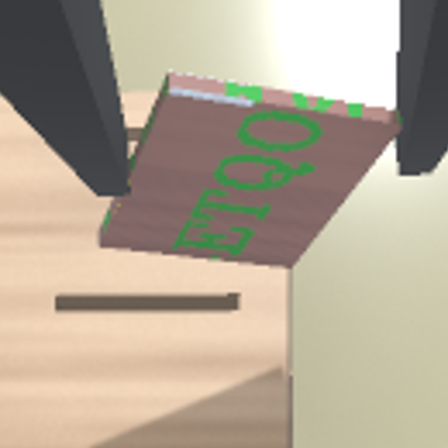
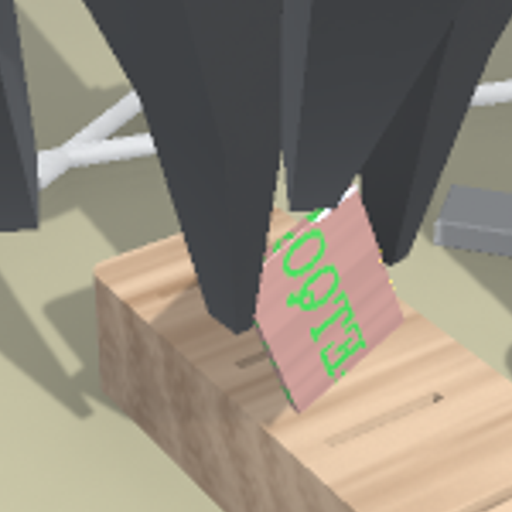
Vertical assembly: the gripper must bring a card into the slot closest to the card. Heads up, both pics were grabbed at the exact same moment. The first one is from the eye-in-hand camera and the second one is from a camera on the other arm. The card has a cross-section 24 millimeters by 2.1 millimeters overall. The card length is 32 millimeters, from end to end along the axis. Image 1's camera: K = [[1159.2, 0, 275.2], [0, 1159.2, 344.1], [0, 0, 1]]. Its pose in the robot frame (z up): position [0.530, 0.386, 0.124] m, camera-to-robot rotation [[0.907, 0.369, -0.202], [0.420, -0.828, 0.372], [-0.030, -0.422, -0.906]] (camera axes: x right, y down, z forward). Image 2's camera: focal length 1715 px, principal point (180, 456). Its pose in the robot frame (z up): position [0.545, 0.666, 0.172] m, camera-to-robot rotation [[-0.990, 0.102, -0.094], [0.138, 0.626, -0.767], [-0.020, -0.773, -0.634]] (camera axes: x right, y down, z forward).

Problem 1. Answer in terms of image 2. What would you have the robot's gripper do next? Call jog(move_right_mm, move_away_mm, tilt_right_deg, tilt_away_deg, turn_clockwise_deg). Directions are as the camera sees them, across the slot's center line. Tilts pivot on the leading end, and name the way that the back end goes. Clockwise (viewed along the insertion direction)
jog(6.4, 4.7, 17, 14, 4)
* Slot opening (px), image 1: (147, 303)
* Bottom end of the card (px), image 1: (197, 251)
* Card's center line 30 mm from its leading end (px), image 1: (282, 110)
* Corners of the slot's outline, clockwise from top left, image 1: (56, 295), (240, 293), (240, 310), (54, 312)
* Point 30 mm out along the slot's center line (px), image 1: (111, 177)
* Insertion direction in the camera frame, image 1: [0.03, 0.42, 0.91]
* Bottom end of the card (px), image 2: (349, 365)
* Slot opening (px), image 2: (383, 419)
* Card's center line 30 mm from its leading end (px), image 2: (297, 240)
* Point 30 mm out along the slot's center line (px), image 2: (394, 272)
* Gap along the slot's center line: 14 mm
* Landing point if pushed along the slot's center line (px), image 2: (345, 433)
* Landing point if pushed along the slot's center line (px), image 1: (207, 305)
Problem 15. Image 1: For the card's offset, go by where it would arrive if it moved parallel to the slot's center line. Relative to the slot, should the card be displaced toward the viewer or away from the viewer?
Away from the viewer
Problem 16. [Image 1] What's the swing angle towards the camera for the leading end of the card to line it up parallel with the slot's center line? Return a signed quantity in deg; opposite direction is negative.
6
